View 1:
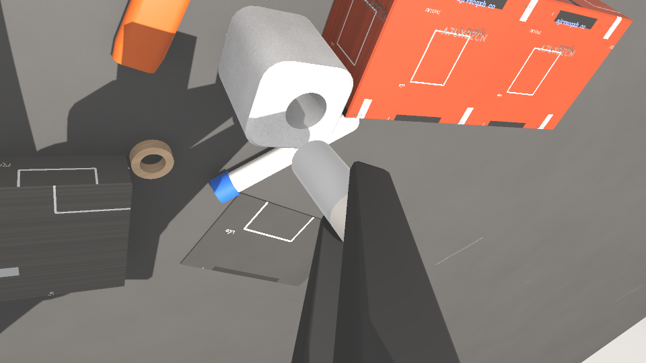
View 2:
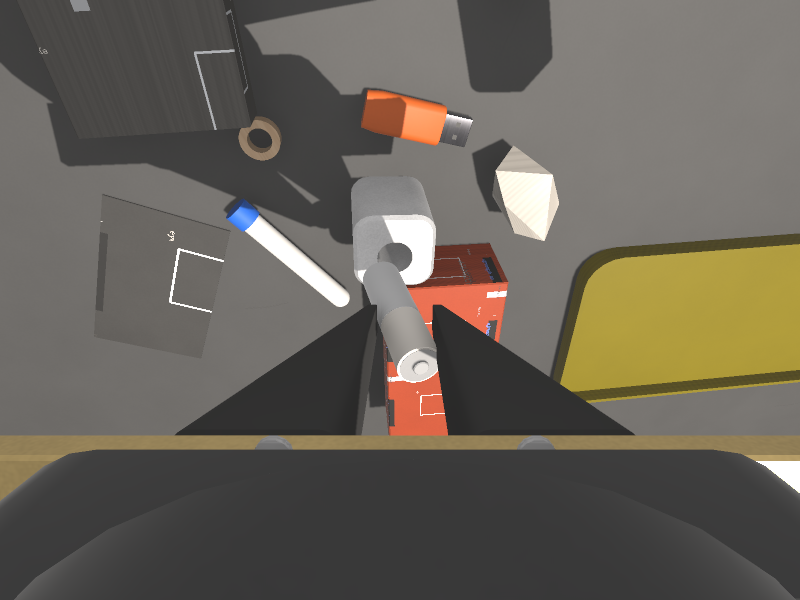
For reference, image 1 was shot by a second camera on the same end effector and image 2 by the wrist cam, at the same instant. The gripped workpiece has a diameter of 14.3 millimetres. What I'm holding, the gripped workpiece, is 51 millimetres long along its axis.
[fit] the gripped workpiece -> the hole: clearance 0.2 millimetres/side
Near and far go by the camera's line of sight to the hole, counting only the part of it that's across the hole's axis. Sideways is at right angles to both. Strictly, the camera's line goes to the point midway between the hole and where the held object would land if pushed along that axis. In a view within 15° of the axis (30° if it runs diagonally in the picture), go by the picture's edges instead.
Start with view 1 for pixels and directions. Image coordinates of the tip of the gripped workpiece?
(311, 159)
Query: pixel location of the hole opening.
(306, 111)
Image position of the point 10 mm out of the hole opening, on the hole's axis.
(317, 129)
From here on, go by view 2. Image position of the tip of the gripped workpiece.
(380, 277)
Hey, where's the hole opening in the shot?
(395, 257)
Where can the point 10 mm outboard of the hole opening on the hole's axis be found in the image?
(397, 271)
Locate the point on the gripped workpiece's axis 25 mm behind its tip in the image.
(398, 316)
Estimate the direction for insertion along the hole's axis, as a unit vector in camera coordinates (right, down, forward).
[-0.11, -0.61, 0.79]
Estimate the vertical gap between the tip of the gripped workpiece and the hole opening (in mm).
17
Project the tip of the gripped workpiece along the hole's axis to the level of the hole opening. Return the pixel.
(378, 254)
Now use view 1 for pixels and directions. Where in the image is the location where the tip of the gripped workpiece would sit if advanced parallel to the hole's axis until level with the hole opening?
(294, 127)
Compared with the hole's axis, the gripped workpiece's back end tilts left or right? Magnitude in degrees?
6° right
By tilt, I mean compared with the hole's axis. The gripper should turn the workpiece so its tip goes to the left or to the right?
So the tip goes to the right.
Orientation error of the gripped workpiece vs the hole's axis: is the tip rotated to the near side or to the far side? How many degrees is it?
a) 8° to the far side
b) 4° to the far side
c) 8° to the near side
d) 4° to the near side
a
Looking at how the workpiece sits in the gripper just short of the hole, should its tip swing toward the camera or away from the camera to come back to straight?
Its tip should swing 8° toward the camera.
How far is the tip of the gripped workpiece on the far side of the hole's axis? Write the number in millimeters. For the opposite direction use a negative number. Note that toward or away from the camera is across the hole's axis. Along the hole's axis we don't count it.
4
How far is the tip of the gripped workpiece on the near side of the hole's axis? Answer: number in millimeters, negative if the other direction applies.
-4
